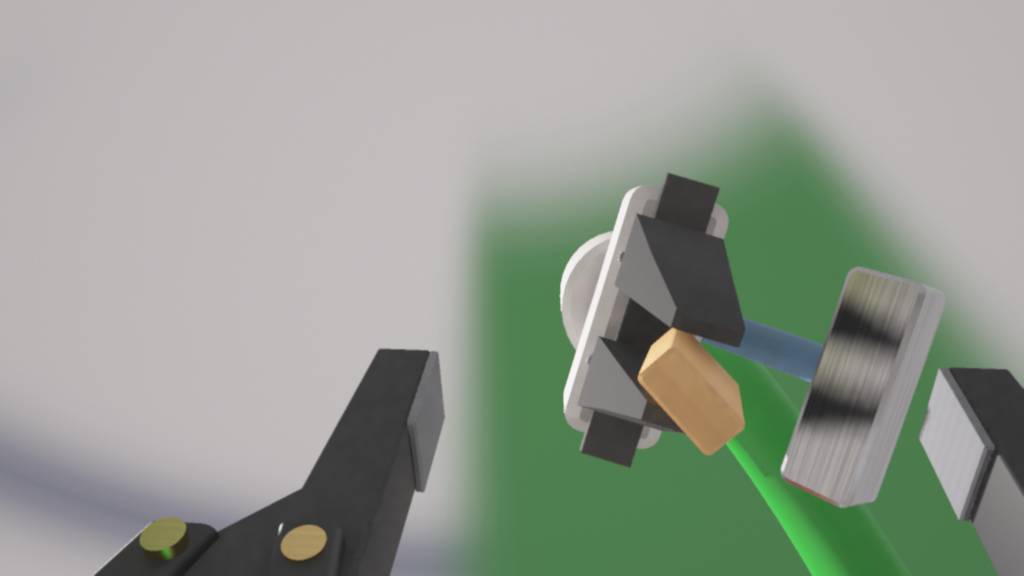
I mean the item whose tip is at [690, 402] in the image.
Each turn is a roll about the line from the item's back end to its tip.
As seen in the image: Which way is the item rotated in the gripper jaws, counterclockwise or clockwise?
Clockwise
